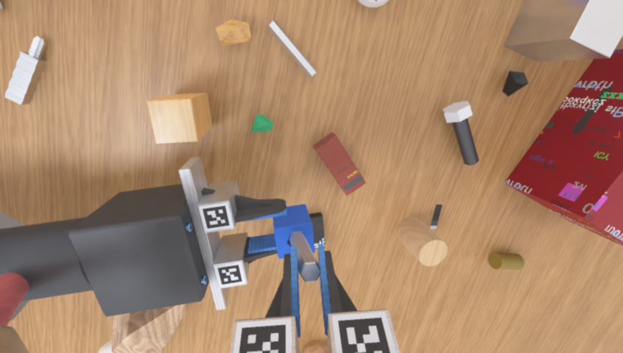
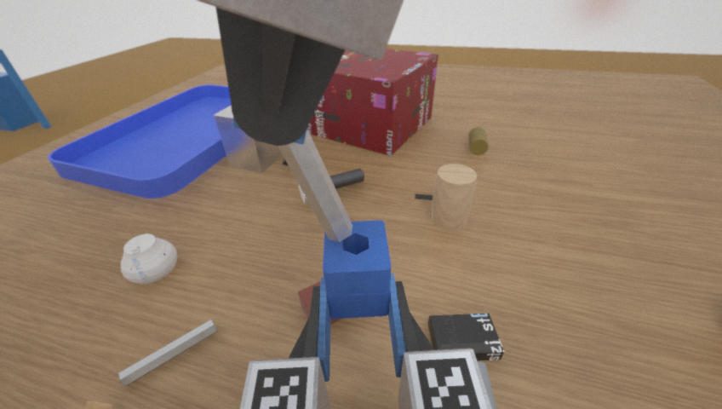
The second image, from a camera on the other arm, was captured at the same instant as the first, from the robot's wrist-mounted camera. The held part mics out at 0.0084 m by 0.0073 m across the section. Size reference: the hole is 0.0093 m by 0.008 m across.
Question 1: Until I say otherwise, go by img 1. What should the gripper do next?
Swing the held part's rear end 2.8 degrees left and 16.8 degrees farther from the camera, pivoting on its tip. Turn it 5.7 degrees counterclockwise, as seen from its rear end. Shift the held part 1.5 mm left and 4.1 mm farther from the camera. Then guide it straight in.
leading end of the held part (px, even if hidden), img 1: (297, 237)
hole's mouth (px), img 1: (295, 241)
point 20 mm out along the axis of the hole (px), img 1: (299, 264)
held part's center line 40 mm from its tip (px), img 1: (307, 264)
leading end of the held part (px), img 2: (341, 233)
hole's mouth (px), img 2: (355, 243)
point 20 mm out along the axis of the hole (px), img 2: (352, 192)
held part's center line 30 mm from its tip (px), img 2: (299, 150)
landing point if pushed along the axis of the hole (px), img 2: (342, 241)
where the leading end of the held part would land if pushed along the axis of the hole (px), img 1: (296, 234)
